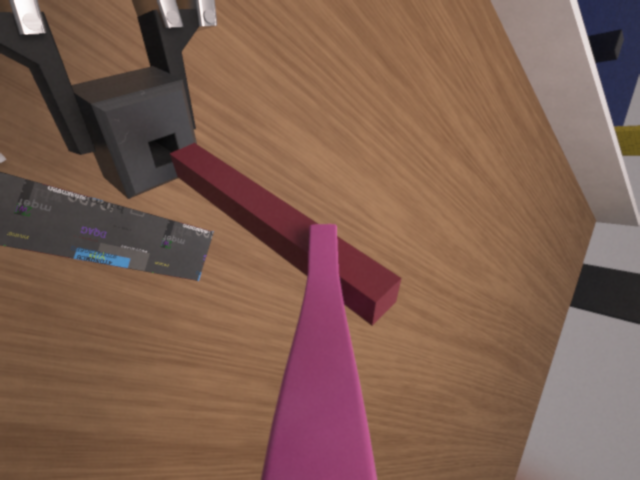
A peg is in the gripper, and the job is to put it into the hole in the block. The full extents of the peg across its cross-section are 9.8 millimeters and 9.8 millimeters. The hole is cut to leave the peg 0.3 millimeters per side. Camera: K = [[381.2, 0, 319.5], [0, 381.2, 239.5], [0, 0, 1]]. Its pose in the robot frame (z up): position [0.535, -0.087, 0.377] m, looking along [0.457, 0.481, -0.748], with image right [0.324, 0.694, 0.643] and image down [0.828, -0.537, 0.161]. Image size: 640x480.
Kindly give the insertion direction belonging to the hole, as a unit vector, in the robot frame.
[-0.37, 0.00, -0.93]

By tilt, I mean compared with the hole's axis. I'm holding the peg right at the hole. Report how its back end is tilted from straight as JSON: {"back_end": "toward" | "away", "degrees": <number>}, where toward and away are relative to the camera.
{"back_end": "away", "degrees": 2}

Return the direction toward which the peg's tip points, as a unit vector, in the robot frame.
[-0.41, 0.00, -0.91]

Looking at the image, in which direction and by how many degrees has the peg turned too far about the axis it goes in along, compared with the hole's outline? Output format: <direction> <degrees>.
counterclockwise 4

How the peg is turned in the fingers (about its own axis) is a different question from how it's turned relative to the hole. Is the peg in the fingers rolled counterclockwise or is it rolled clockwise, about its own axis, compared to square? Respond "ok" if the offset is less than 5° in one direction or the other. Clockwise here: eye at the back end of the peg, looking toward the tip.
ok

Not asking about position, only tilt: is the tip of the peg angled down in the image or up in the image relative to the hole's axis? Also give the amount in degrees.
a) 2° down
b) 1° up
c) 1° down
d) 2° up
d

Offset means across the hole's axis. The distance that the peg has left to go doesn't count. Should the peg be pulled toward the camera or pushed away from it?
pulled

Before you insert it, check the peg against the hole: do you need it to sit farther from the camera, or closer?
Closer
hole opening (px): [165, 150]
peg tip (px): [186, 160]
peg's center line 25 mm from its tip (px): [228, 190]
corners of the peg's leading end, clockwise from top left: [169, 153], [194, 142], [200, 166], [177, 177]
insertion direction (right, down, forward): [-0.72, -0.46, 0.53]
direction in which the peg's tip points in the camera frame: [-0.72, -0.49, 0.49]
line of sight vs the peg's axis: 38°
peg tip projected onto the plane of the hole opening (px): [169, 149]
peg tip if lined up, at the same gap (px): [181, 161]
